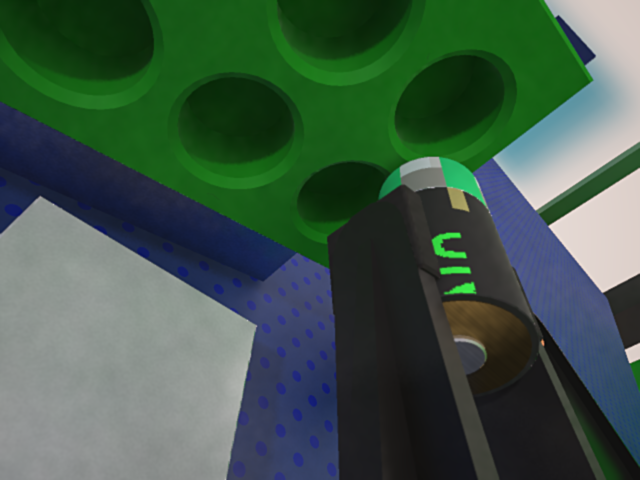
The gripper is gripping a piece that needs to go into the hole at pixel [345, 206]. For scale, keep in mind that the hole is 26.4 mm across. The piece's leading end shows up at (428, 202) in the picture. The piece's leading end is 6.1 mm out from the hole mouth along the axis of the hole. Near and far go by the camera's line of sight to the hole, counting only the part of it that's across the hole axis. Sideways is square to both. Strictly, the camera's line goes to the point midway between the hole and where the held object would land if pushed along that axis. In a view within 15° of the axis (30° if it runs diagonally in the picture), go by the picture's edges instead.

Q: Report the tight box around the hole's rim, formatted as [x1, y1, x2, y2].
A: [297, 166, 393, 239]

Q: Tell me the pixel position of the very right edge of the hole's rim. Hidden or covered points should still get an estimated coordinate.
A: (392, 189)

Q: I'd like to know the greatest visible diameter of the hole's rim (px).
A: 97 px

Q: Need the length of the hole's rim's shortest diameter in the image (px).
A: 71 px

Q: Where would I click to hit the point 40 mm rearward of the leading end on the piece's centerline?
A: (448, 310)

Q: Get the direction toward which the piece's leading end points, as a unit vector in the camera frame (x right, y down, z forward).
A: [0.11, -0.57, 0.81]

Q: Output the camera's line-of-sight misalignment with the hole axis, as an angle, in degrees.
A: 43 degrees

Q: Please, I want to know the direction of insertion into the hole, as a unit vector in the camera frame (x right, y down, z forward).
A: [-0.13, -0.72, 0.68]

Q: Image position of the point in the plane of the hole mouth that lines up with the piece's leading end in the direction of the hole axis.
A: (421, 187)

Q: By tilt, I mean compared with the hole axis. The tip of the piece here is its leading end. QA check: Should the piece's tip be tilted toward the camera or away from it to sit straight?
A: The tip should be tilted 15° toward the camera.

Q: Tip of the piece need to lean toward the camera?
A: Yes

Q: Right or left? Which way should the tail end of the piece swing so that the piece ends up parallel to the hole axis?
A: Right

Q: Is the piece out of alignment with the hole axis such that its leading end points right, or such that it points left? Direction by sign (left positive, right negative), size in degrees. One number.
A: -9
